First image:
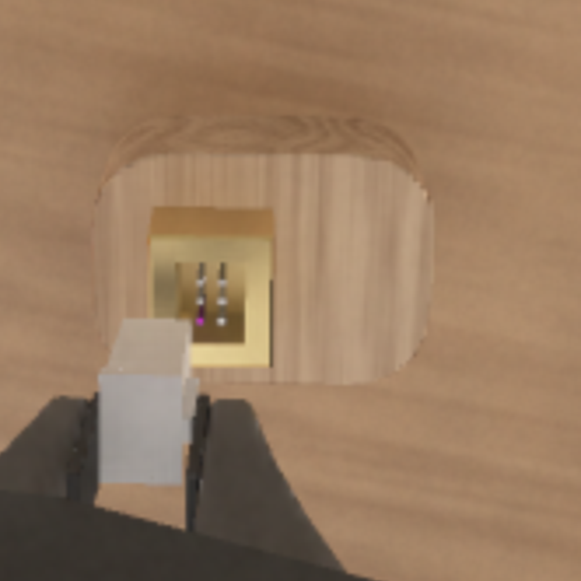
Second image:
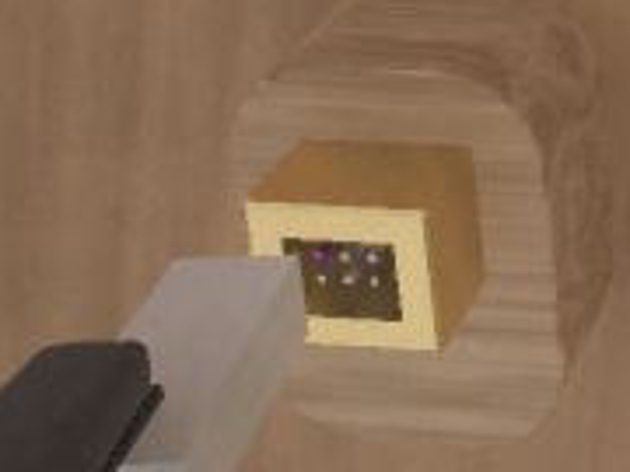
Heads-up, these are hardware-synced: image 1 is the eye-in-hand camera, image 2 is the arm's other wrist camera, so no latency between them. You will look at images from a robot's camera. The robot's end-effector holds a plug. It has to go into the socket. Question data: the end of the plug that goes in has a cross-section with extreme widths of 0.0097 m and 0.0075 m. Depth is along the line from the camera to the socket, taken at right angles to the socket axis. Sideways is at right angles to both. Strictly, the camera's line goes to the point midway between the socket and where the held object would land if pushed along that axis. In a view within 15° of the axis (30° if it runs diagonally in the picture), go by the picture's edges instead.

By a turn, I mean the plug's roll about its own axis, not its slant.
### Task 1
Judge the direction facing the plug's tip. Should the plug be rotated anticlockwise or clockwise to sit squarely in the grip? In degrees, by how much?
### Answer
0°

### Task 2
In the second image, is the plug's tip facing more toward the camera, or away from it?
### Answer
Away
